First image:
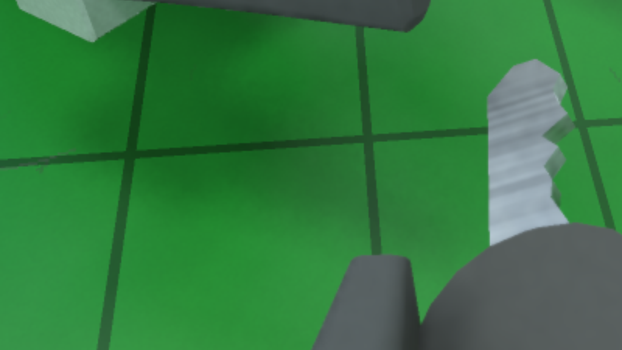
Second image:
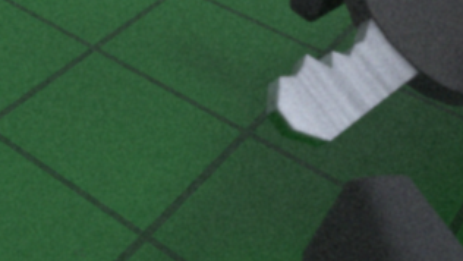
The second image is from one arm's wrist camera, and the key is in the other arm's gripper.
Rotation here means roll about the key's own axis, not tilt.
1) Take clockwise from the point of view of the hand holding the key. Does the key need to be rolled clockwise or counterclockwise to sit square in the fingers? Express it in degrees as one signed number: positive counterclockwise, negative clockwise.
-23
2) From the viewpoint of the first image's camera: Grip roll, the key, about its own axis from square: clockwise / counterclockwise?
counterclockwise
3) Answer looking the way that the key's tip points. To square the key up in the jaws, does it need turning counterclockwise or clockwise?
clockwise
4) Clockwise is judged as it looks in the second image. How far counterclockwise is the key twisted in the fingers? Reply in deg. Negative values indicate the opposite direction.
-23
